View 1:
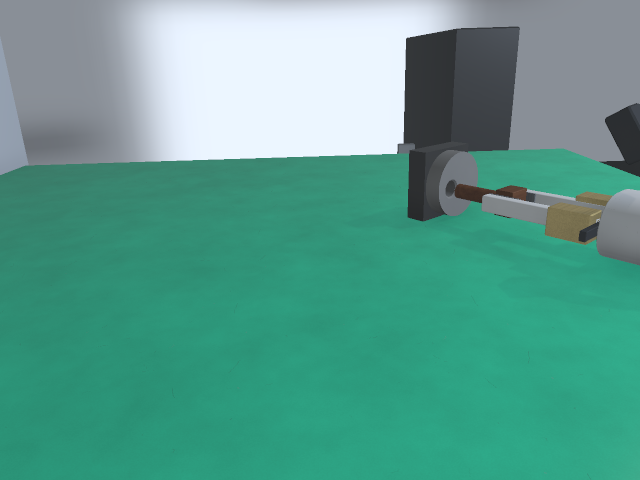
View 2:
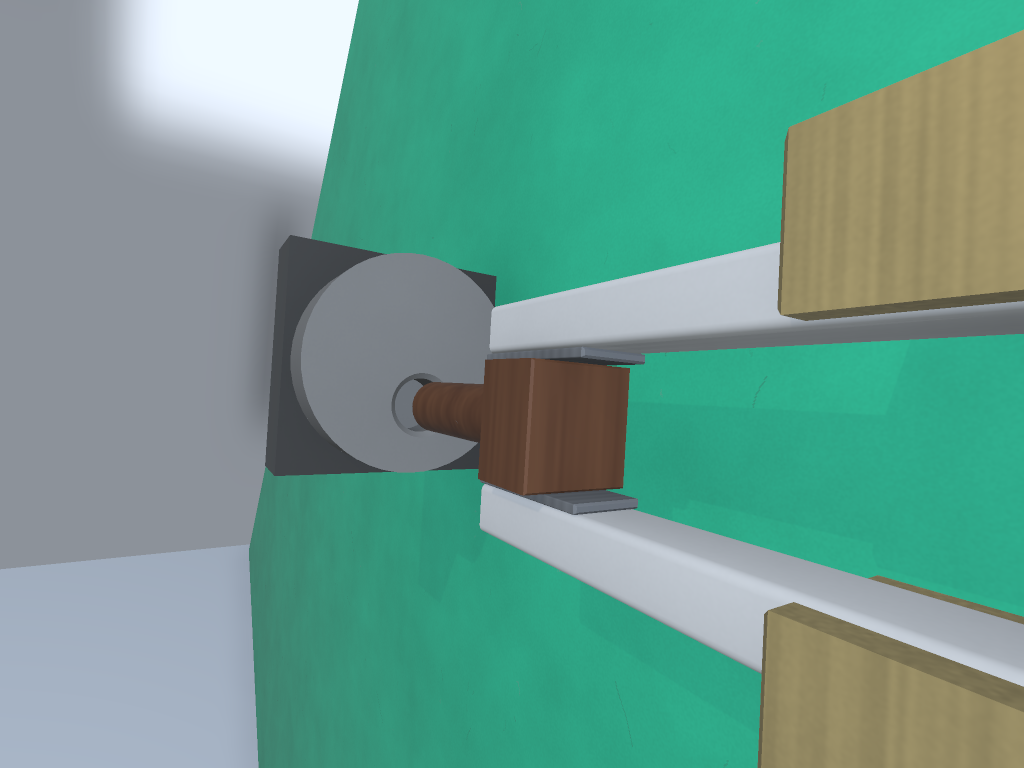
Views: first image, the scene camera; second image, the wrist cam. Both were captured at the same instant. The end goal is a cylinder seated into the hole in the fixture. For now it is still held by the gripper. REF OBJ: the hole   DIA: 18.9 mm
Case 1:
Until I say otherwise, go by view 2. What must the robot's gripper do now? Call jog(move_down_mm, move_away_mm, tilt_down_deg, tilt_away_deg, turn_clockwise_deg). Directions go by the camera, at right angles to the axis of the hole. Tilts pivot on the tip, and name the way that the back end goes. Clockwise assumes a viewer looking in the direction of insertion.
jog(0.0, -0.3, -1, 0, 0)
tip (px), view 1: (458, 190)
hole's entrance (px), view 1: (451, 189)
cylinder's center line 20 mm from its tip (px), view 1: (473, 193)
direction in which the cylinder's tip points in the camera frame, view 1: [-0.64, -0.24, 0.73]
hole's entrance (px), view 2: (422, 405)
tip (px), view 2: (435, 406)
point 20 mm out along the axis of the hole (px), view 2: (447, 408)
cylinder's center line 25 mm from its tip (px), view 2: (470, 411)
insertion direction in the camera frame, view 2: [-0.54, -0.01, 0.84]
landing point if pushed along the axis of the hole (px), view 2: (423, 405)
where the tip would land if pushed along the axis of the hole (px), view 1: (451, 189)
